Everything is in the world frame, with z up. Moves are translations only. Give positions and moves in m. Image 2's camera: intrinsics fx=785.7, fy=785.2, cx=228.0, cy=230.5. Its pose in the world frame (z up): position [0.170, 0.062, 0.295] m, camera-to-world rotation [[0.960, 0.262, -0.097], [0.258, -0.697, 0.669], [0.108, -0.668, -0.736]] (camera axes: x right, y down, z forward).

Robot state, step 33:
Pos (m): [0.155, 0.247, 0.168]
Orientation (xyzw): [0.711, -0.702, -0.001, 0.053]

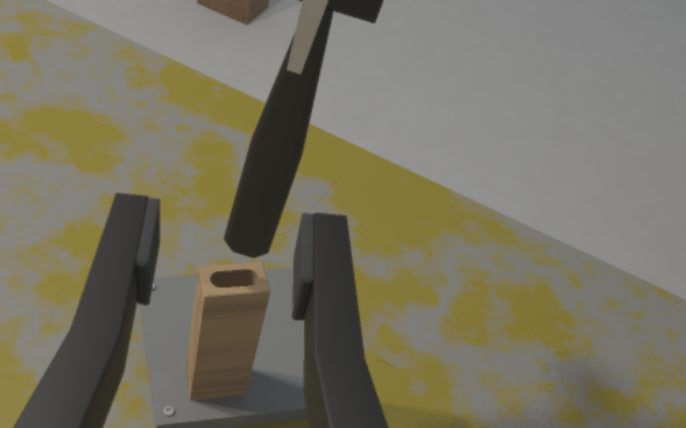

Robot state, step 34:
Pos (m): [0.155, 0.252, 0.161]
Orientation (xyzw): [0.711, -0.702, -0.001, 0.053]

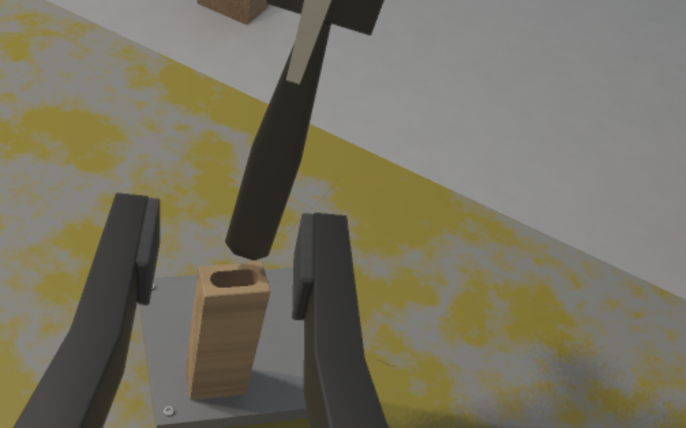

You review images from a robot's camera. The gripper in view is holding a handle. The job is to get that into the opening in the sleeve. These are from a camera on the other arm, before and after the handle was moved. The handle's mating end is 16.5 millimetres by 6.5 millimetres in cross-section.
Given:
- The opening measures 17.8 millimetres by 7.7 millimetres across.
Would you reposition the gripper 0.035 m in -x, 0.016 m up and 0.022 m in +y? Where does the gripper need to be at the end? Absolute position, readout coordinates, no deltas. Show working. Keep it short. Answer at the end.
Now at [0.155, 0.252, 0.161]
Move by [-0.035, 0.022, 0.016]
x: 0.155 - 0.035 = 0.120
y: 0.252 + 0.022 = 0.274
z: 0.161 + 0.016 = 0.177
=> [0.120, 0.274, 0.177]
